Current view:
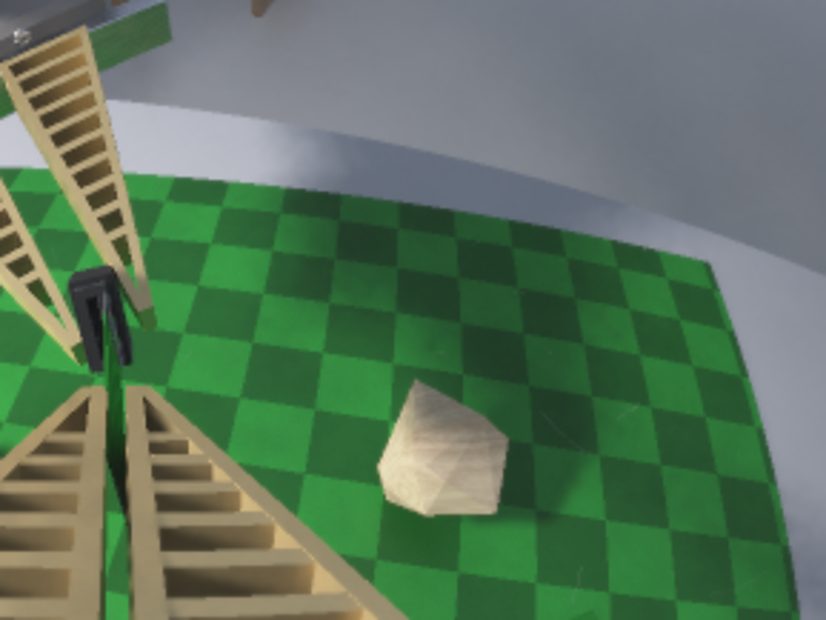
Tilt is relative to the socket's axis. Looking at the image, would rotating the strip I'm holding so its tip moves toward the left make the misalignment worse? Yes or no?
Yes
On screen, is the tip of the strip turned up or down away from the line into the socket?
up
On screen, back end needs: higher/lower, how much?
Higher, 12.0°
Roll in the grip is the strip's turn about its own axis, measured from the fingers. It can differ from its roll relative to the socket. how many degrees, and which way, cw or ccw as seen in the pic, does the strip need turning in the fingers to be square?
13.3° cw
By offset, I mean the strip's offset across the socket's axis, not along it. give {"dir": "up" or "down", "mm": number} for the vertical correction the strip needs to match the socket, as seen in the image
{"dir": "down", "mm": 4.0}
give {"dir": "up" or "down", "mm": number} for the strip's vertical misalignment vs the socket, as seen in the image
{"dir": "up", "mm": 4.0}
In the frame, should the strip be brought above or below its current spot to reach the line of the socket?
Below
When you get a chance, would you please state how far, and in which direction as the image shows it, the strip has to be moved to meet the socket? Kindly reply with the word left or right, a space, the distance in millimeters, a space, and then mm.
left 2.9 mm
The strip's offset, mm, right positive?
2.9 mm
